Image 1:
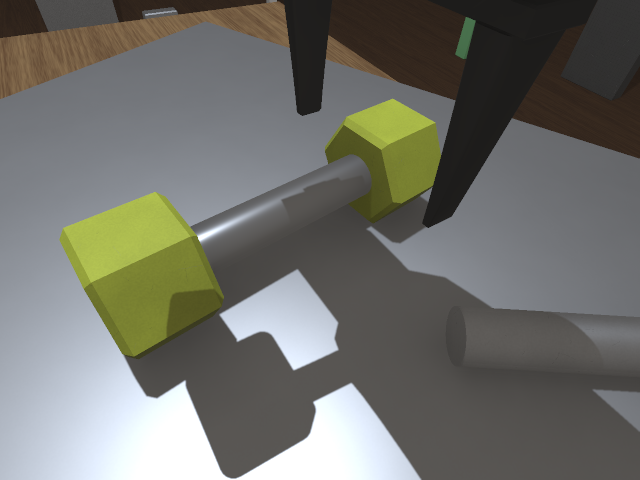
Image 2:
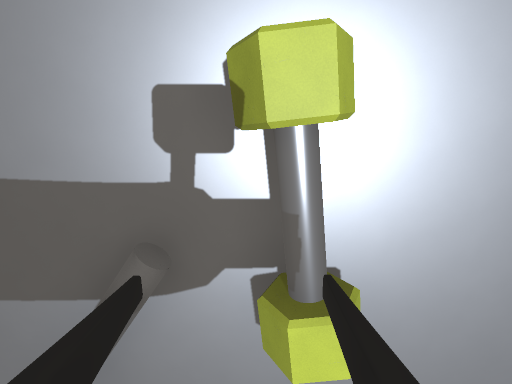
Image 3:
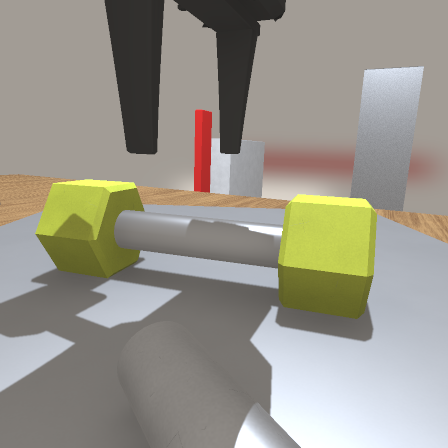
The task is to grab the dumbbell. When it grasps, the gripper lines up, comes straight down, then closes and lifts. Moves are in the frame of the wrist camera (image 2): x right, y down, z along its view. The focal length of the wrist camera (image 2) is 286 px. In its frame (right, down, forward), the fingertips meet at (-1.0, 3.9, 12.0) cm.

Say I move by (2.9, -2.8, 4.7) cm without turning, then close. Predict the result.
It's held firmly, and lifts cleanly.

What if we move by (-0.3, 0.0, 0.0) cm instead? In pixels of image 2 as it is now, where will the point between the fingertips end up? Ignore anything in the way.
(225, 285)

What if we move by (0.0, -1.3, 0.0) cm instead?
(232, 254)
